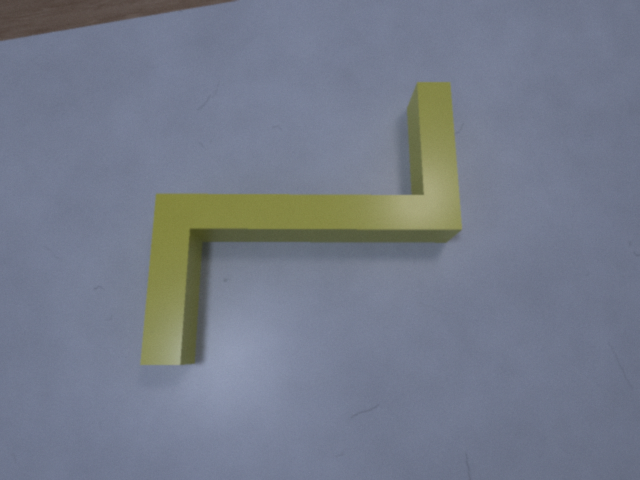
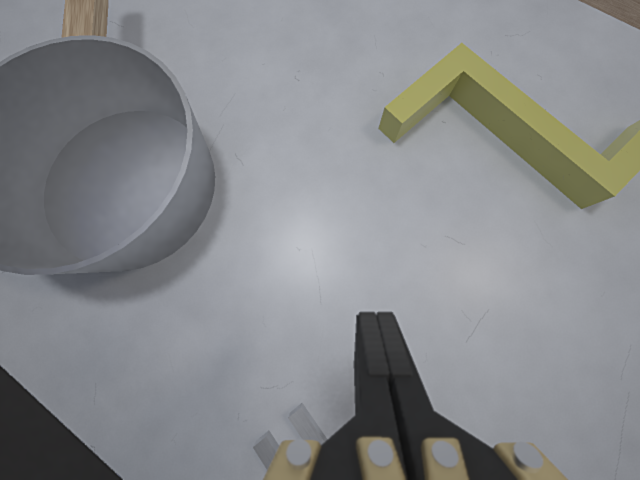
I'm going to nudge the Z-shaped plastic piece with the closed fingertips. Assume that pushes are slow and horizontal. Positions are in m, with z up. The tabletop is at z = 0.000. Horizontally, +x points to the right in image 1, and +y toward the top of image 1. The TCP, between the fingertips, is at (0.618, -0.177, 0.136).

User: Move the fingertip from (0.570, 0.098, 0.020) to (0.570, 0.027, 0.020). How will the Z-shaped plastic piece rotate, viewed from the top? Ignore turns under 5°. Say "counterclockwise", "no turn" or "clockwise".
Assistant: counterclockwise
